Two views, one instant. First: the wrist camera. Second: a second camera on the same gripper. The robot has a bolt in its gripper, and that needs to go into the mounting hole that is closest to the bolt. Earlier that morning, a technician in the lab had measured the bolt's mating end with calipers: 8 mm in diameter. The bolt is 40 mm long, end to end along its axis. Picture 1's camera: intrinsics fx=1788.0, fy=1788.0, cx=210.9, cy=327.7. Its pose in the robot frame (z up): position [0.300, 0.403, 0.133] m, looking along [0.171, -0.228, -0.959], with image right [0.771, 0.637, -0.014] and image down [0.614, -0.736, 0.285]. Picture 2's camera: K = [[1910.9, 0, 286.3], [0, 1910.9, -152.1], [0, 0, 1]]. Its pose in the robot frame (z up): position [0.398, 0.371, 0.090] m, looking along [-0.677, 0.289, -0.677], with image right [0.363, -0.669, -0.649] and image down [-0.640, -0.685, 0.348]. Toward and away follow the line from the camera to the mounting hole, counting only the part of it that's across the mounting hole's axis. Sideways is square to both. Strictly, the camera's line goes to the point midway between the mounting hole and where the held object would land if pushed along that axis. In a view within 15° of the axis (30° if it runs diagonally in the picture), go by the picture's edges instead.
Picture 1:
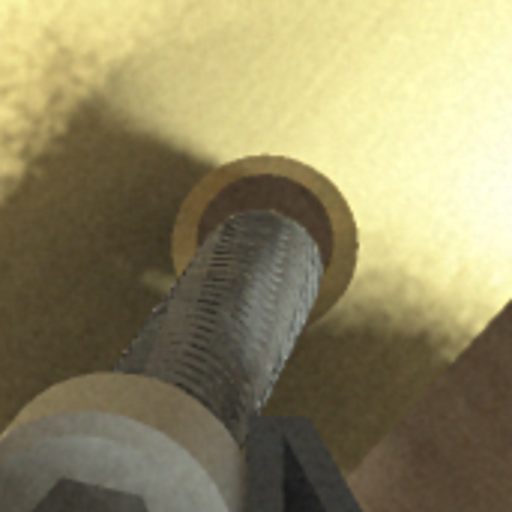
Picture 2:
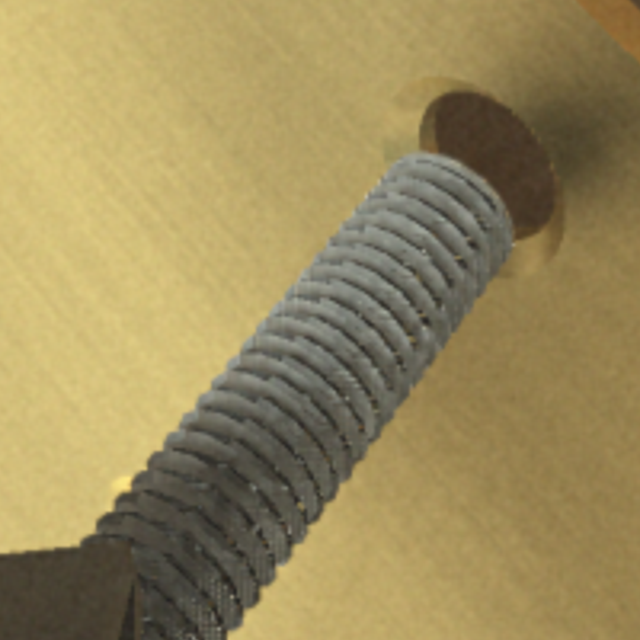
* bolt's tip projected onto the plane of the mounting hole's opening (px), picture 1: (262, 256)
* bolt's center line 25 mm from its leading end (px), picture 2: (172, 569)
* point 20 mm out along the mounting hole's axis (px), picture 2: (222, 375)
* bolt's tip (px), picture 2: (453, 206)
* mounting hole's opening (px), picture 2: (470, 178)
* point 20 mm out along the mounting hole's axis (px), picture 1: (270, 335)
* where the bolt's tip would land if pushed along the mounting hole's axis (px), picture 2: (480, 184)
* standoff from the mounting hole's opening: 0.25 cm
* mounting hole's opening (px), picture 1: (265, 246)
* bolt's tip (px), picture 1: (262, 266)

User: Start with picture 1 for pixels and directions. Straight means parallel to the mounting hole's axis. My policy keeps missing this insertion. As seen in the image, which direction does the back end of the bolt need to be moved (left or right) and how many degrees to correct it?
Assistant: Right, 11 degrees

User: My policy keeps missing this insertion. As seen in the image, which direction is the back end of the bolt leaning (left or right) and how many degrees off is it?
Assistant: Left, 11 degrees

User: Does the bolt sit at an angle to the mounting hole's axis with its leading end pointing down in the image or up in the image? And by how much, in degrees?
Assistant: up, 4°
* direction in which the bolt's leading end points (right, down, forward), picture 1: [0.21, -0.34, 0.92]

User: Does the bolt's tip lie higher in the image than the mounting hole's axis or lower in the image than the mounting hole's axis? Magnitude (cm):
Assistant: lower, 0.07 cm

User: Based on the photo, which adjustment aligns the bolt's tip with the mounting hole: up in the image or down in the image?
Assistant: up
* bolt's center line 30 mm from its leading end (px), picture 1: (149, 455)
